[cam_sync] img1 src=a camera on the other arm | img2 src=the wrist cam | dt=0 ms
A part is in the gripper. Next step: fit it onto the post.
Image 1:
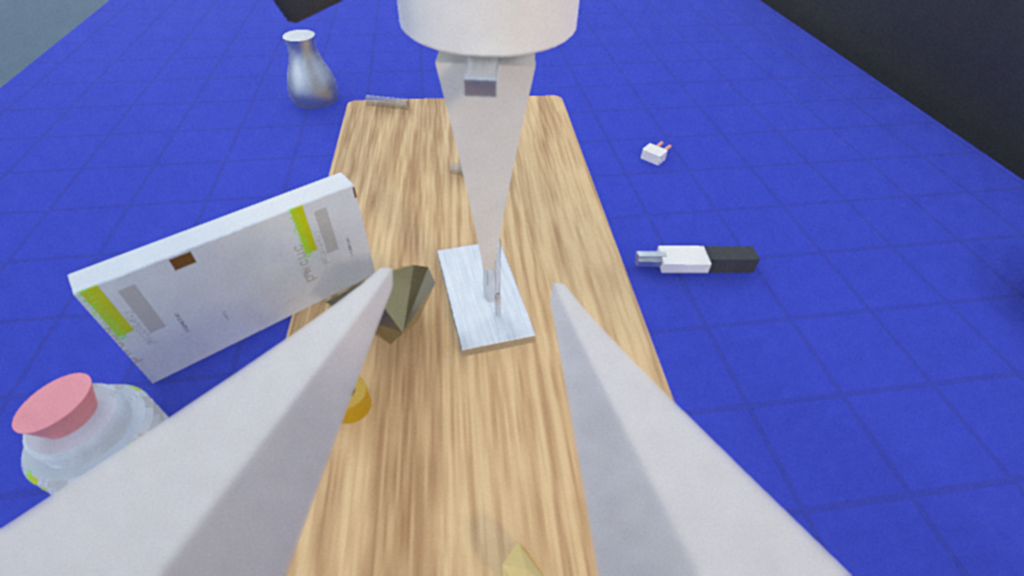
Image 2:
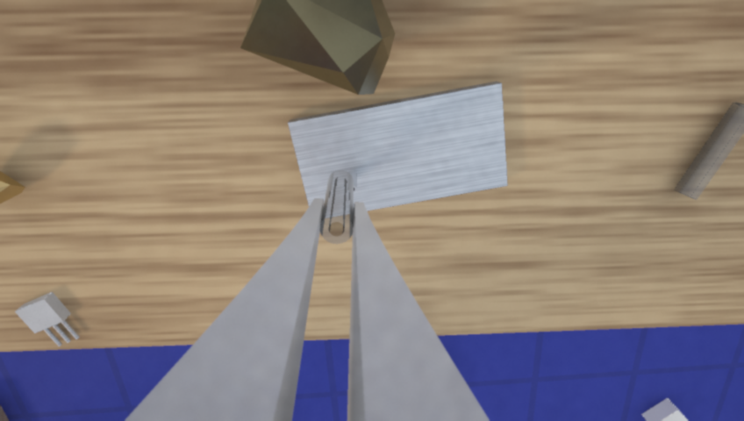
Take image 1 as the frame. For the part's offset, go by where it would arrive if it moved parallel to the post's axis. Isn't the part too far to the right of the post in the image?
No
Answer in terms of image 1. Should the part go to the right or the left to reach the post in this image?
The right
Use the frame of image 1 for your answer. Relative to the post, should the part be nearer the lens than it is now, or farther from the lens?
Farther
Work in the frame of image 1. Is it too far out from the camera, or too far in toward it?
Too far in toward the camera, 4 mm.
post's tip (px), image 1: [497, 293]
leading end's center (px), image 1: [491, 296]
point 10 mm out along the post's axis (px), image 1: [498, 281]
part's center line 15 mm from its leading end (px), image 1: [491, 277]
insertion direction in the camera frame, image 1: [-0.02, 0.69, 0.72]
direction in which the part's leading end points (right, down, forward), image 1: [-0.03, 0.69, 0.72]
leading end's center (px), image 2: [340, 181]
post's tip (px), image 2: [352, 189]
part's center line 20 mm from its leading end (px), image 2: [339, 201]
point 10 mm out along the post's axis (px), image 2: [351, 198]
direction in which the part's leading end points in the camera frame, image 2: [-0.04, -0.38, 0.92]
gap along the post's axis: 2 mm
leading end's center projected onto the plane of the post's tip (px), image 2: [340, 179]
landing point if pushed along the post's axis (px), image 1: [491, 299]
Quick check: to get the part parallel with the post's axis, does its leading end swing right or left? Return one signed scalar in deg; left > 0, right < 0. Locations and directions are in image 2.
0
